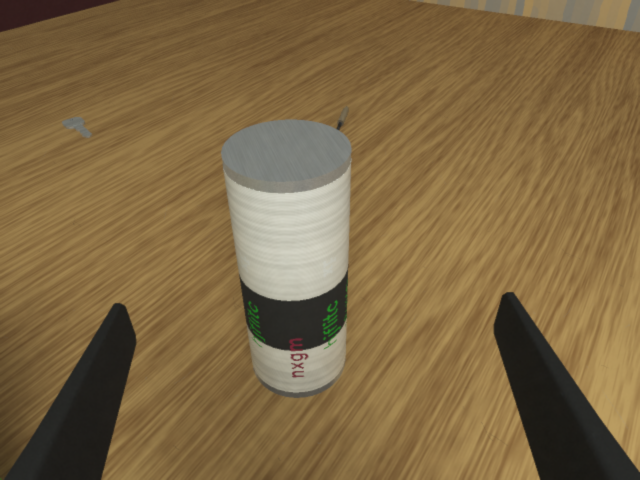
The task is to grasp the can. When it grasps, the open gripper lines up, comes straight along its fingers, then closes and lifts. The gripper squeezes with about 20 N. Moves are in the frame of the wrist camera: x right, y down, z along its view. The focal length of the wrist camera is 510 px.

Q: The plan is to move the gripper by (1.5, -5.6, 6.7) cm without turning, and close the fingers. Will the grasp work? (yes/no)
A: no

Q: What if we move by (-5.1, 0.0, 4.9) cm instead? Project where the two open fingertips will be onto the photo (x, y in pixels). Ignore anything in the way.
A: (38, 299) and (308, 291)

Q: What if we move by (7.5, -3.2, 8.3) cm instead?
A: (378, 214) and (604, 208)

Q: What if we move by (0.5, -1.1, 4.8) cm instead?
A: (194, 269) and (464, 262)

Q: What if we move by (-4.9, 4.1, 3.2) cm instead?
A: (18, 432) and (315, 422)

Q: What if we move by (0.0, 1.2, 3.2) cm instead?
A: (167, 341) and (463, 332)

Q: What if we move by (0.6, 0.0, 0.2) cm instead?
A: (155, 321) and (515, 310)

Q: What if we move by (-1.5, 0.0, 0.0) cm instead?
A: (74, 321) and (441, 310)

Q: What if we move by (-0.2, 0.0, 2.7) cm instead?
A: (156, 307) and (461, 298)
